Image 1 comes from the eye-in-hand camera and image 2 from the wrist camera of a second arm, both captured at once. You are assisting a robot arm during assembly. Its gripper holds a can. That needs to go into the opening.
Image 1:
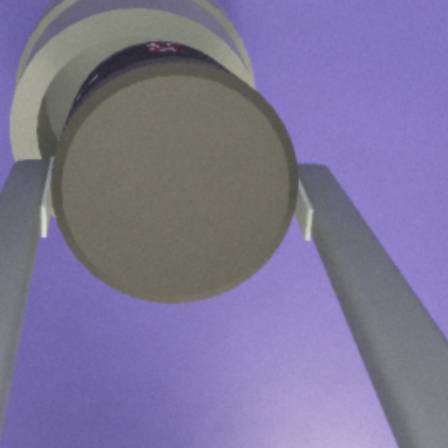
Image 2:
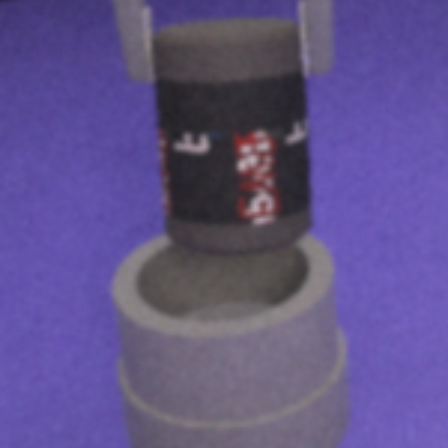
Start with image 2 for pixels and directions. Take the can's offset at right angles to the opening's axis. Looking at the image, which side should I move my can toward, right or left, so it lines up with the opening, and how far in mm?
Left, 5.9 mm

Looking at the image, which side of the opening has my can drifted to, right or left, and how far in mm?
Right, 5.9 mm

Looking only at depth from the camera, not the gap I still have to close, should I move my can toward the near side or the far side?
Toward the near side.

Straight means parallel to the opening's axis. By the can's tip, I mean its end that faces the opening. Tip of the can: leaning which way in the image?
Left

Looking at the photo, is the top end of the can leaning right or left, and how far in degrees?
Right, 3°

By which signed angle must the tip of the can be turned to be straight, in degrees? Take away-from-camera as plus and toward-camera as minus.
+11°
